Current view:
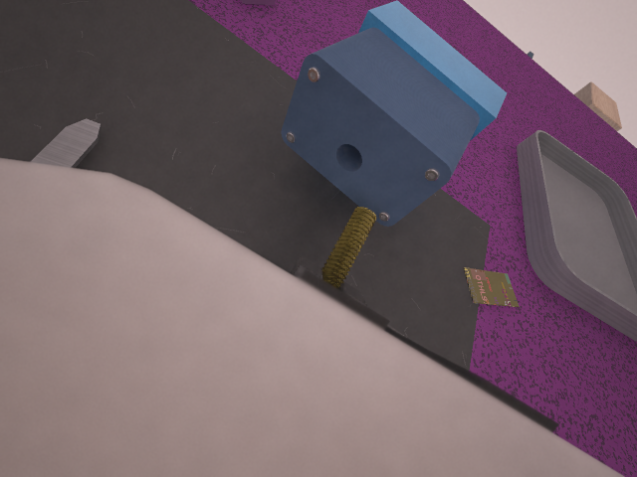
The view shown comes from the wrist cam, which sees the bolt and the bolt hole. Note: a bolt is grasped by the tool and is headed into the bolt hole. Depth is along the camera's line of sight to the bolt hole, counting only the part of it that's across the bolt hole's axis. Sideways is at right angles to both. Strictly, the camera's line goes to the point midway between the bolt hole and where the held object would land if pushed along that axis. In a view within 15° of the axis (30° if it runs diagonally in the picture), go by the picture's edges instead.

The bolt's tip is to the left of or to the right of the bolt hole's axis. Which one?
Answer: right
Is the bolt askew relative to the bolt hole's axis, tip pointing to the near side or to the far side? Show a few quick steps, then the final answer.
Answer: If it were straight, the bolt would be seen about 46° from end-on
It's seen about 61° from end-on
Its tail end leans 61 - 46 = 15° to the far side, so its tip points to the near side
Final answer: near side
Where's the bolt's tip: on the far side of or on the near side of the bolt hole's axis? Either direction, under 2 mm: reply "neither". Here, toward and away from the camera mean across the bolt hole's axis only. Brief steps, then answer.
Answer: Tip at (365, 213), bolt hole at (348, 158)
Gap along the axis ≈ 4.2 mm
Pushed straight in, it lands at (370, 207)
Its miss has a component of 23.0 px to the far side
Scale that way ≈ 1.92 px/mm
Offset = 23.0 / 1.92 = 12.0 mm
Final answer: far side
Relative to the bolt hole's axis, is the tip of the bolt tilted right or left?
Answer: left
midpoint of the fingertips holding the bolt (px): (318, 294)
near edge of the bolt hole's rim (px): (356, 148)
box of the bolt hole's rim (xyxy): [336, 144, 362, 171]
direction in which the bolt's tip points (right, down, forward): [0.48, -0.81, 0.33]
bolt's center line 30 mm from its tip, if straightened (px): (328, 263)
